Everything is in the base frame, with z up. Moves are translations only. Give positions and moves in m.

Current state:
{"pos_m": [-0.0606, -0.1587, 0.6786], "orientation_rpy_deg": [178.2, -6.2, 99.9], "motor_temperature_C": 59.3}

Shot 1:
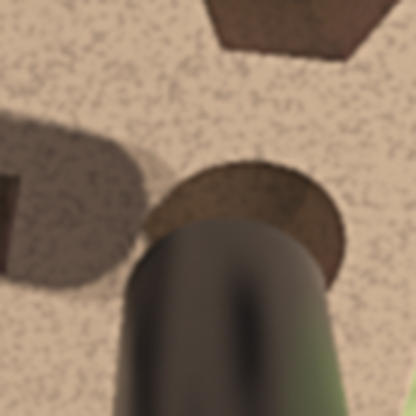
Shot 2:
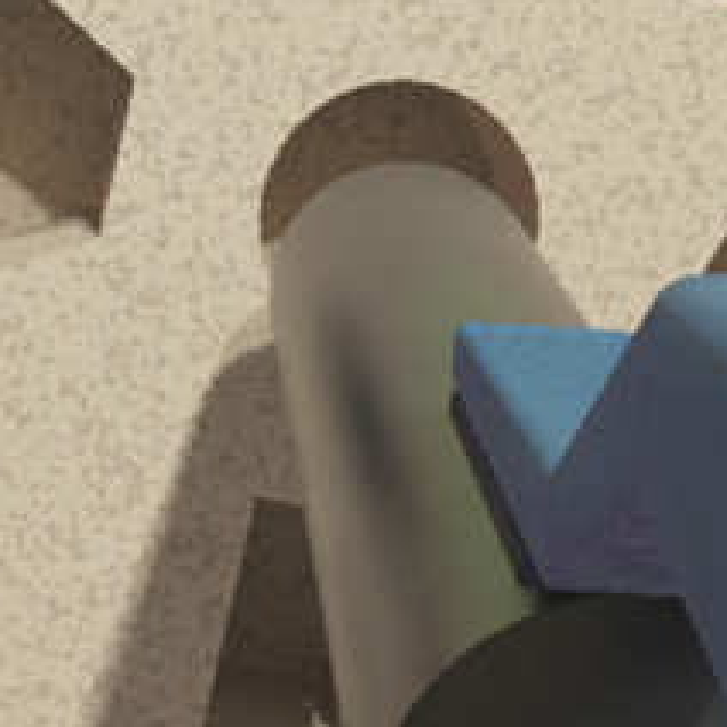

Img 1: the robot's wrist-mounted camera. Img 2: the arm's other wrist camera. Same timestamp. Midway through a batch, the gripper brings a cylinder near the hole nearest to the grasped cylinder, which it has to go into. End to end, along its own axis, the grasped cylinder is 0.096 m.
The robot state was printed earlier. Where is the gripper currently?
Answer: [-0.0606, -0.1587, 0.6786]
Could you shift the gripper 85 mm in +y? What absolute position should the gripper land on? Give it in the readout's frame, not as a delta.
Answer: [-0.0606, -0.0737, 0.6786]
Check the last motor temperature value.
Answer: 59.3 C
